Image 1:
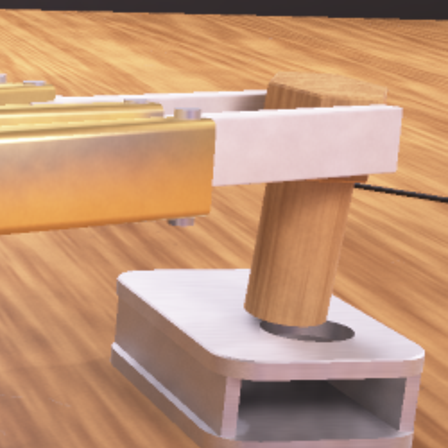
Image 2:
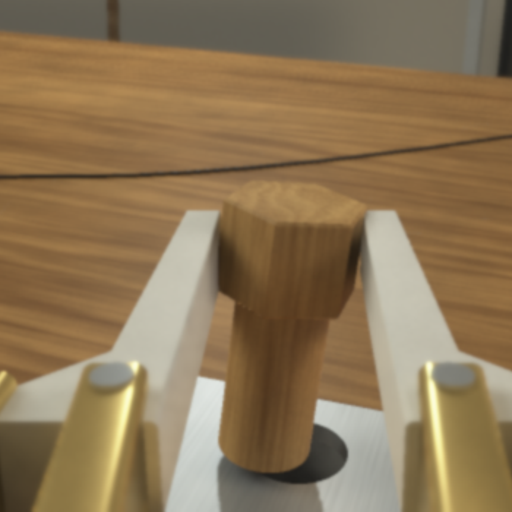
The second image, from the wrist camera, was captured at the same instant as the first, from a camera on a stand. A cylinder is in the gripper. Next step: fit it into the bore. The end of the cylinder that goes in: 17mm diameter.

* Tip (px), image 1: (284, 312)
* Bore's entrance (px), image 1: (307, 329)
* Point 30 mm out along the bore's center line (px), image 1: (324, 183)
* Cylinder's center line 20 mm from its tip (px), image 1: (303, 219)
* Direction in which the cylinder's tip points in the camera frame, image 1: [-0.09, 0.91, 0.40]
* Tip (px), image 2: (263, 443)
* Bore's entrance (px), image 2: (297, 450)
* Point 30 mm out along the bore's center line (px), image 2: (303, 303)
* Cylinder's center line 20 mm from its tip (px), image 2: (277, 346)
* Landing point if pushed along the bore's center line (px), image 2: (263, 452)
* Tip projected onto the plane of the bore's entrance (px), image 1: (283, 321)
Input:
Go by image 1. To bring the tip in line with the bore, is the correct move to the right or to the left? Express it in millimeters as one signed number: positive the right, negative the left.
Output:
5
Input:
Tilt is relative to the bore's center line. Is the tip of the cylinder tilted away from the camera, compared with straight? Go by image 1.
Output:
Yes
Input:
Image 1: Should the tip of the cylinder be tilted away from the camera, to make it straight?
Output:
No
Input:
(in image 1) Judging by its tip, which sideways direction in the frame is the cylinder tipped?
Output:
Left
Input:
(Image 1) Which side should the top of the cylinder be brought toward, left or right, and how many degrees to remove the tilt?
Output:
Left, 4°
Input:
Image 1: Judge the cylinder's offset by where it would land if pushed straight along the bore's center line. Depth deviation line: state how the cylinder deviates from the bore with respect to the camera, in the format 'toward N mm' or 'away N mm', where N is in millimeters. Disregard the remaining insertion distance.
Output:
away 4 mm
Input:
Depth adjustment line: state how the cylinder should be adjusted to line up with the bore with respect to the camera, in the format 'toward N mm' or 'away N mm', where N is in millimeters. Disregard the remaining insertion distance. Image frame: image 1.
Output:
toward 4 mm
